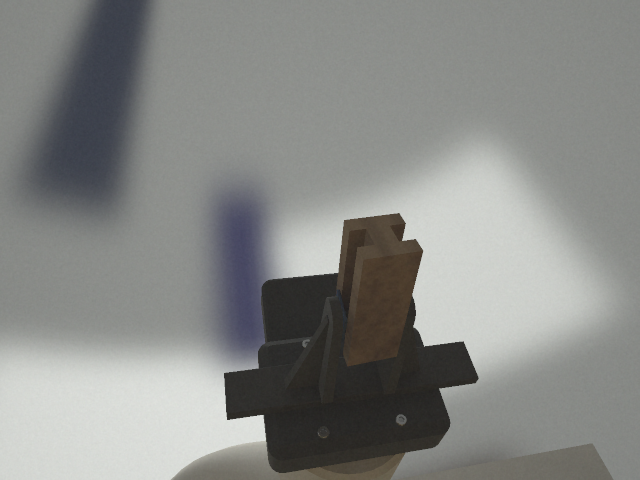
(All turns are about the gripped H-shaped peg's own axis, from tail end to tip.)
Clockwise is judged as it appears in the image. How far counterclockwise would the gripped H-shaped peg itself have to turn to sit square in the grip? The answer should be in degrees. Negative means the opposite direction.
-5
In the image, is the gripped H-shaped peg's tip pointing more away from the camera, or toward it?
Toward
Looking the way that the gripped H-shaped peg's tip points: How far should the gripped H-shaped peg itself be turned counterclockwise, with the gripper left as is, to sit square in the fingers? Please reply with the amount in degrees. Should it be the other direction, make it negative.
5
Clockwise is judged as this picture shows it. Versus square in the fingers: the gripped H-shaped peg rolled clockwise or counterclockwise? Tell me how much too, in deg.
Counterclockwise, 5 deg
